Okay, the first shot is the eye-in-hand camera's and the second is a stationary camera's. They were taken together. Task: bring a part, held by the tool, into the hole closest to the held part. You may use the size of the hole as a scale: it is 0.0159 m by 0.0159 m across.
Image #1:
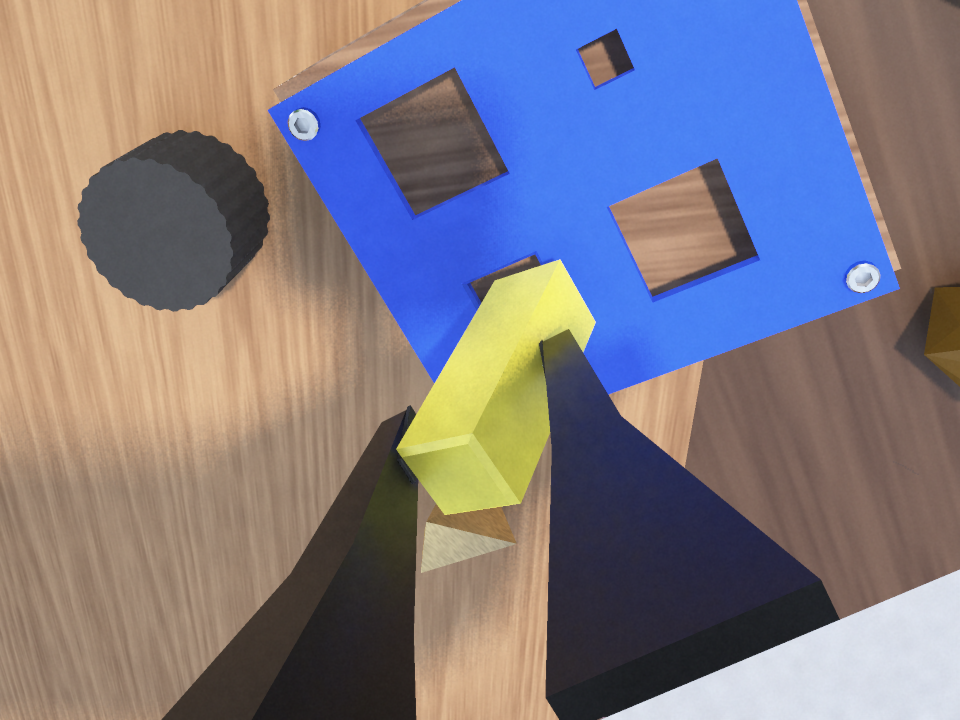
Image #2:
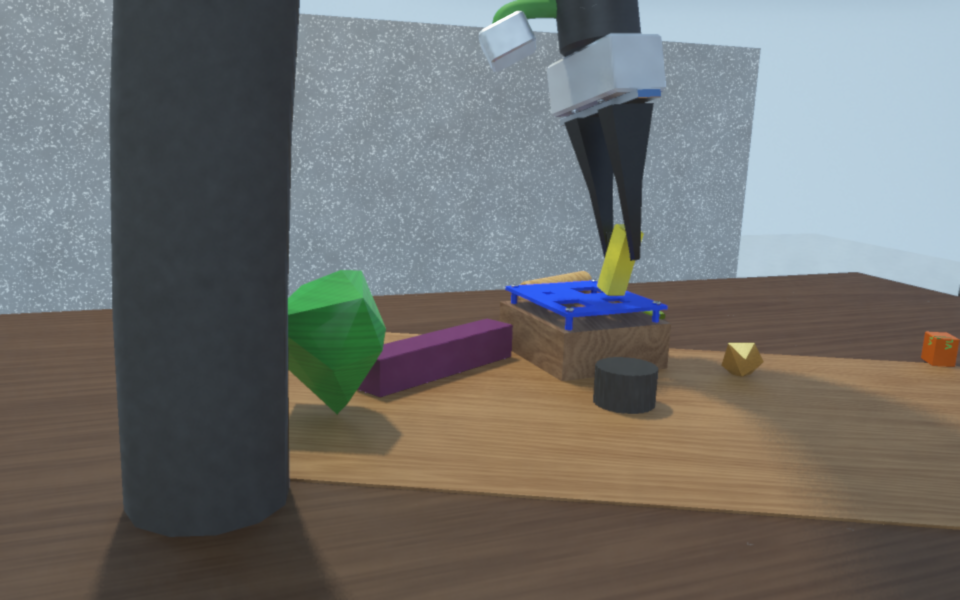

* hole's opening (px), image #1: [517, 302]
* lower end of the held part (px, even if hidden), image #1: [546, 298]
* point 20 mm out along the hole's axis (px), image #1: [505, 348]
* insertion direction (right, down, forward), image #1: [0.15, -0.48, 0.86]
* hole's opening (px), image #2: [615, 300]
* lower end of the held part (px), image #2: [610, 291]
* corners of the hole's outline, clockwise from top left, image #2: [600, 298], [618, 297], [630, 301], [612, 303]
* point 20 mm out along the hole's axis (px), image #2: [617, 273]
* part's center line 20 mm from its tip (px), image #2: [617, 267]
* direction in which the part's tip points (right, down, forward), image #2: [-0.21, 0.89, 0.41]
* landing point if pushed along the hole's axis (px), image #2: [609, 298]
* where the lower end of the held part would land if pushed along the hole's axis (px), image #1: [548, 288]

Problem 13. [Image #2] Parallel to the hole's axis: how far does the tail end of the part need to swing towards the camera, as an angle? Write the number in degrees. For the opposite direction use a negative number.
-10

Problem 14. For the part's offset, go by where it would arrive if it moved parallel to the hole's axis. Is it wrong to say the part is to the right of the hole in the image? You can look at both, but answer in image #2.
Yes

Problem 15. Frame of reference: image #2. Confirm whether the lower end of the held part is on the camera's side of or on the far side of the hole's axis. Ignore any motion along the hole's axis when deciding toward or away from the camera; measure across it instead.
far side

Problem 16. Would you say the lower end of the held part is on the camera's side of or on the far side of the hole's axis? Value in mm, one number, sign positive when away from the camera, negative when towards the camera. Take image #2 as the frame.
5.8
